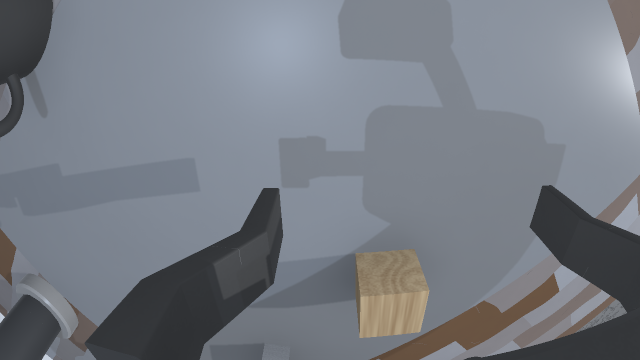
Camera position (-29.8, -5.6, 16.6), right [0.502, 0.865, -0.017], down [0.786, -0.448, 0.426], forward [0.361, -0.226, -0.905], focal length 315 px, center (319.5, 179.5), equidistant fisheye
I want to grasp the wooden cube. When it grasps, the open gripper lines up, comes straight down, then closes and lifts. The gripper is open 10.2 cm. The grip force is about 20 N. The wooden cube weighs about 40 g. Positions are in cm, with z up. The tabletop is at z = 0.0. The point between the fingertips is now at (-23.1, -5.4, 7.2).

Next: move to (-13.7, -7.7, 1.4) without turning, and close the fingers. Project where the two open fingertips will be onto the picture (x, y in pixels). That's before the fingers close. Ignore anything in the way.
(341, 288) and (481, 279)

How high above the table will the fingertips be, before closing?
1.4 cm

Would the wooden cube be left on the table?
No.

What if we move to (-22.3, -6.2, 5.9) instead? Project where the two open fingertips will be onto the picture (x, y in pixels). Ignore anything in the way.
(277, 221) and (508, 215)

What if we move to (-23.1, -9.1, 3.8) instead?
(227, 208) and (435, 207)

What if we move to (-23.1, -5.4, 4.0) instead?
(290, 175) and (501, 175)
